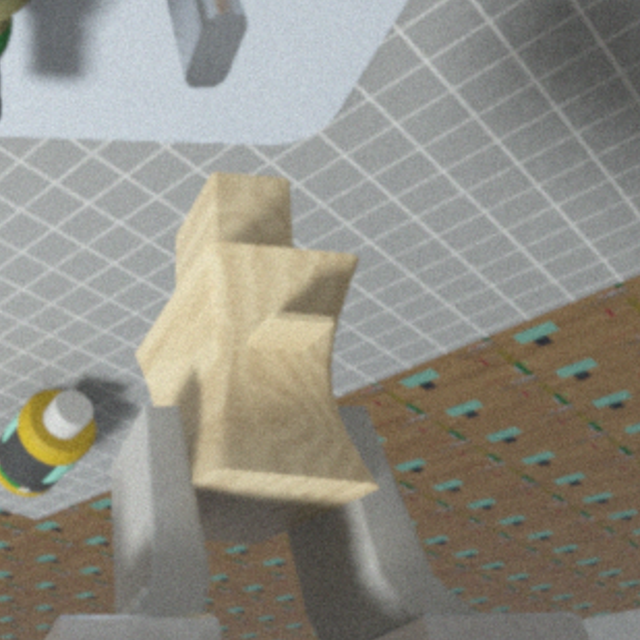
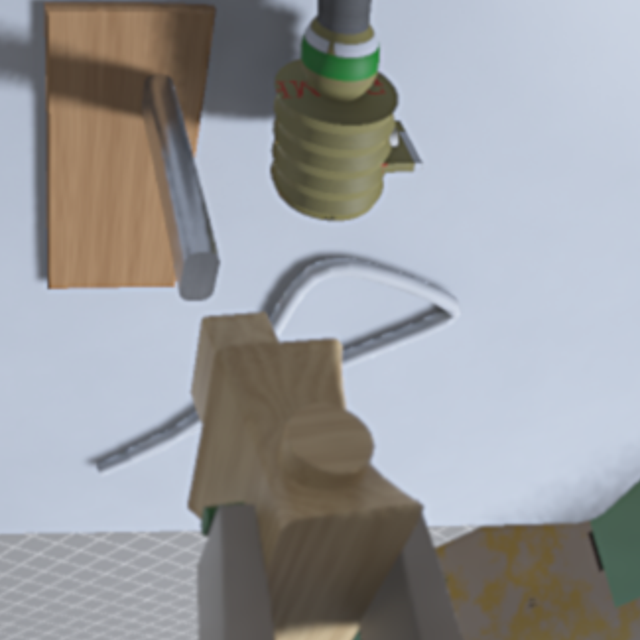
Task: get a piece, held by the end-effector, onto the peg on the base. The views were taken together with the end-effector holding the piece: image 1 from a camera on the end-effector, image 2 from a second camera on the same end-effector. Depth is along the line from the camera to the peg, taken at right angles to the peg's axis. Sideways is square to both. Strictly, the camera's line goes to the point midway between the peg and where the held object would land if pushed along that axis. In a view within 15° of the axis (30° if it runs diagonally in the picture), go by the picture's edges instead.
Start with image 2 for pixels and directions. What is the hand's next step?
Swing the piece's rear end 8.5° to the left and 6.9° away from the viewer, pivoting on its leading end. Shift the piece 2 mm to the left and 8 mm away from the viewer. Then guide it straight on.
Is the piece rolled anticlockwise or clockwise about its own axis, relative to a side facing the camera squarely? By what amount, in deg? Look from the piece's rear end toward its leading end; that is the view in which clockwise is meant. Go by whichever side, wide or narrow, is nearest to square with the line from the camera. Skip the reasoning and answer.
Clockwise, 24.7°
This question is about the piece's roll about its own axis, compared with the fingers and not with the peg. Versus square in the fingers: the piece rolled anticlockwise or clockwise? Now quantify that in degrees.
Anticlockwise, 0.5°
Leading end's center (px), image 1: (229, 208)
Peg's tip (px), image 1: (215, 52)
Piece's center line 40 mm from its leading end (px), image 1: (236, 462)
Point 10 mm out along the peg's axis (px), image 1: (227, 97)
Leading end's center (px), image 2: (226, 353)
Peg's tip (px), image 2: (199, 277)
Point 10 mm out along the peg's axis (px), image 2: (207, 317)
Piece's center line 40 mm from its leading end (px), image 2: (305, 552)
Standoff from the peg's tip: 25 mm
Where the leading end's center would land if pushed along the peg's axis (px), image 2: (203, 248)
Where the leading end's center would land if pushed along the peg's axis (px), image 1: (201, 93)
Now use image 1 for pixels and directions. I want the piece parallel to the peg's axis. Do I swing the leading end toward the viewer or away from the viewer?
Away
